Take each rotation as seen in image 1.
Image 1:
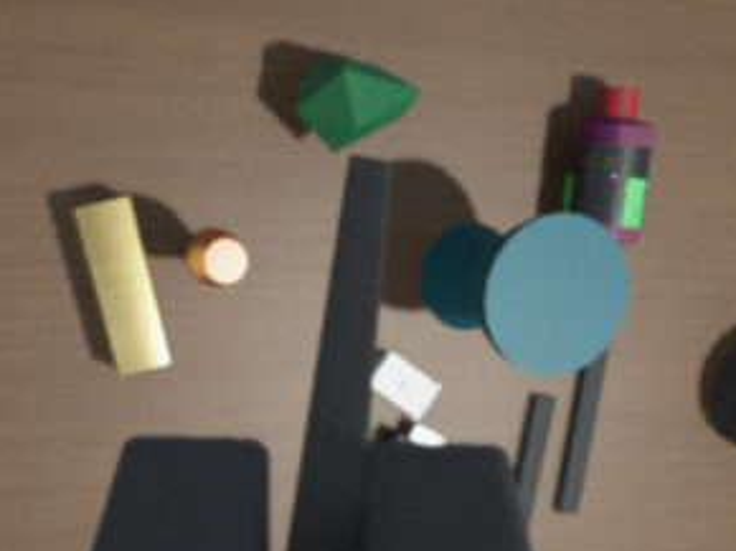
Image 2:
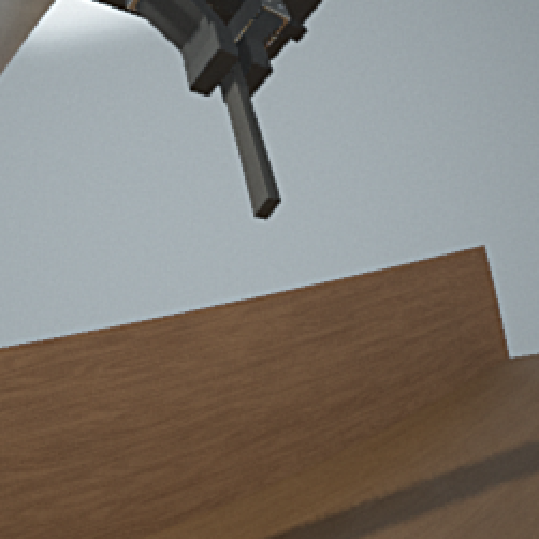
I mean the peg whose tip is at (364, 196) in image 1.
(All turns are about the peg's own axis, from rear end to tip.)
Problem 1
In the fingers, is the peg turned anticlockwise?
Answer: No
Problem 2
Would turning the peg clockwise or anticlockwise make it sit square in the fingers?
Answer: Anticlockwise
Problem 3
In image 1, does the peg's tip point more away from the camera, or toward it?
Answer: Away
